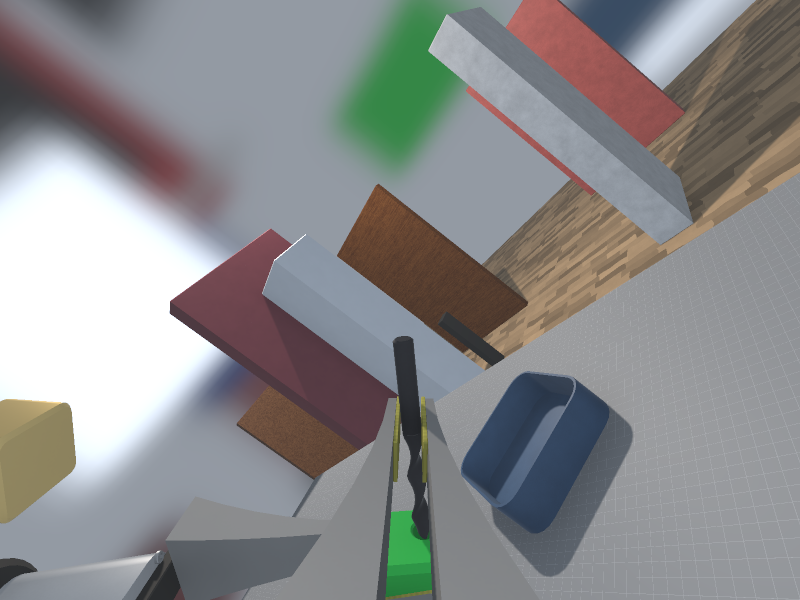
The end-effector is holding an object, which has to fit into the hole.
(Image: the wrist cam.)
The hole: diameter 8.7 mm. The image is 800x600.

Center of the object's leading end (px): (422, 532)
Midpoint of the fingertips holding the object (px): (410, 413)
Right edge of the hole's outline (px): (433, 529)
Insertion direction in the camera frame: [0.05, 0.97, 0.22]
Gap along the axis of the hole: 1.5 mm
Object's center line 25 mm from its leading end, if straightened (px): (420, 476)
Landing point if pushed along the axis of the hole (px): (422, 535)
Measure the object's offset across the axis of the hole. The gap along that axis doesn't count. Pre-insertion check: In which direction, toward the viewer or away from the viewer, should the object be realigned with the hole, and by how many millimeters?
Away from the viewer, 2.9 mm
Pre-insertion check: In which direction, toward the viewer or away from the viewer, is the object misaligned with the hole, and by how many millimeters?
Toward the viewer, 2.9 mm
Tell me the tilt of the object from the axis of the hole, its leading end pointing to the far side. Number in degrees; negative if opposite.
0
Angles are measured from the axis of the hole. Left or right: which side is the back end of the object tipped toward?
Left
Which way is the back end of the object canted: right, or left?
It's canted left.
